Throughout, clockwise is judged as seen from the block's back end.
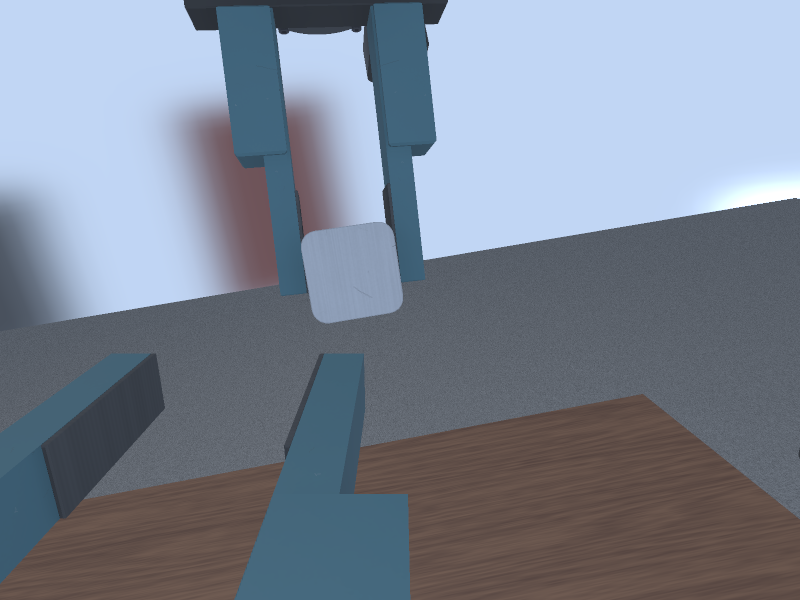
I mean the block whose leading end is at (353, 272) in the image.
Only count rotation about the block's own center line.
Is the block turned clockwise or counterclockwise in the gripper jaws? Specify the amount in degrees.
Clockwise, 3°
